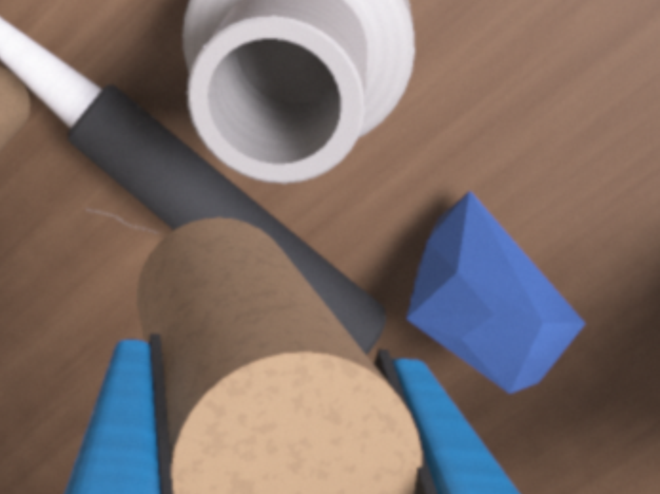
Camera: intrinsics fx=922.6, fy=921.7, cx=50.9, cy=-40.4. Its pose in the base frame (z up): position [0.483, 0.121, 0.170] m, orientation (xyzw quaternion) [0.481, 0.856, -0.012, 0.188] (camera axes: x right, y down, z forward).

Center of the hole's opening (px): (273, 101)
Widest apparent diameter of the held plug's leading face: 158 px
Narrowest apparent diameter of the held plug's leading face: 148 px
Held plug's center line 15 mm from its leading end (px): (254, 379)
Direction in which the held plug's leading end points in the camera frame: [-0.04, -0.11, 0.99]
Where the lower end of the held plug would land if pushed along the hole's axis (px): (259, 164)
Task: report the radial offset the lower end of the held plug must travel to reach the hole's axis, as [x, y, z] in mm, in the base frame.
[-8.5, -3.1, 0.0]
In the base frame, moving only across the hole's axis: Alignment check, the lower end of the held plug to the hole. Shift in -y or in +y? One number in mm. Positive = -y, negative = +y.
3
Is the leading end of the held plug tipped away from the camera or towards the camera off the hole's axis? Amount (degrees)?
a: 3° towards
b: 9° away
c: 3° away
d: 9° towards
b
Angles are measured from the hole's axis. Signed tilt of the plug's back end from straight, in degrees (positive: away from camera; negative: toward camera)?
-9°
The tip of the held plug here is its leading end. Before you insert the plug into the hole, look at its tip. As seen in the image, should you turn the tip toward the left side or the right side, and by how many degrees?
The right side, 20 degrees
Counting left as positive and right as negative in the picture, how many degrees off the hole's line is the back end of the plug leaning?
-20°
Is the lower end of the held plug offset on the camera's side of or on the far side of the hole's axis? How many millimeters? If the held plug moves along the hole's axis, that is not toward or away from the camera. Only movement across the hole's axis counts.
9 mm to the far side
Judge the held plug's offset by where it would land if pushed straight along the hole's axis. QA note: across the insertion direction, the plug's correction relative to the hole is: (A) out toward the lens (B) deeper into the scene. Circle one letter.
A
